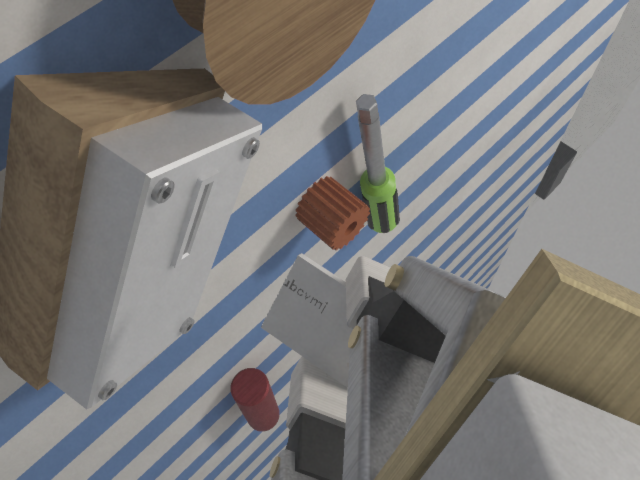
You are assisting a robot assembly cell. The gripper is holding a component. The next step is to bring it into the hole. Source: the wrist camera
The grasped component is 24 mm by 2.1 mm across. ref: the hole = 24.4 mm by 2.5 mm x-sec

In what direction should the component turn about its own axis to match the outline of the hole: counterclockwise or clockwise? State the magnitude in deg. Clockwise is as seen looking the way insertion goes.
9 degrees counterclockwise

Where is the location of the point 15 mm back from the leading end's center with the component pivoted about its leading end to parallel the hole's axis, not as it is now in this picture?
(328, 323)

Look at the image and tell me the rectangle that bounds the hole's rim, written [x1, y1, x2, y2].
[183, 183, 211, 257]

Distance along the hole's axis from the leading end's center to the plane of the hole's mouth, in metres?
0.0296 m

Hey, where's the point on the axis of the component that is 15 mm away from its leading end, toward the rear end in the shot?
(328, 323)

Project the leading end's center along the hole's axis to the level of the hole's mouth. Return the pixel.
(190, 230)

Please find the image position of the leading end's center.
(280, 291)

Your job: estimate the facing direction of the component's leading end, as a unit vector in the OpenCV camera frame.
[-0.83, -0.53, 0.19]

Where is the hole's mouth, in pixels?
(197, 221)
